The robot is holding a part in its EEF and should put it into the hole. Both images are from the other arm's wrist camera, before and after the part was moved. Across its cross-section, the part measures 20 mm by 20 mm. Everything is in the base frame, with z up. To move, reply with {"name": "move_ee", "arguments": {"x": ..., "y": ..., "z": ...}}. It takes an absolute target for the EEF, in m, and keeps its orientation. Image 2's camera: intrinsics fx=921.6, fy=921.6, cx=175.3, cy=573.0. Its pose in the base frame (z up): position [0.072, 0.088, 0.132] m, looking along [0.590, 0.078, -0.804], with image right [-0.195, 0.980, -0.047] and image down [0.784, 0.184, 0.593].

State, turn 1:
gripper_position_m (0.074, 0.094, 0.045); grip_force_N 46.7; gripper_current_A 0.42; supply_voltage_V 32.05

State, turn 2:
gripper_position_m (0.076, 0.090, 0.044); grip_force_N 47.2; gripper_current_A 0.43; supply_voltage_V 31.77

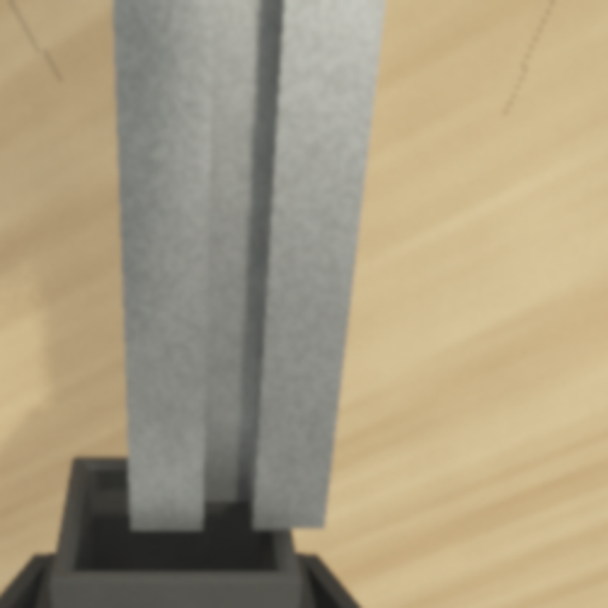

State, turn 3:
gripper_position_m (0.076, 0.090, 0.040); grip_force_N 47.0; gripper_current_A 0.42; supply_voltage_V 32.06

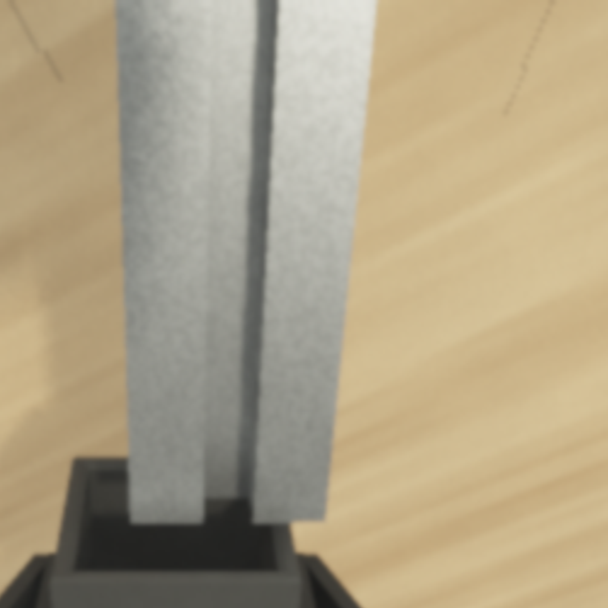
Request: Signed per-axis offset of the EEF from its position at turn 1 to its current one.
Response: (0.002, -0.004, -0.005)
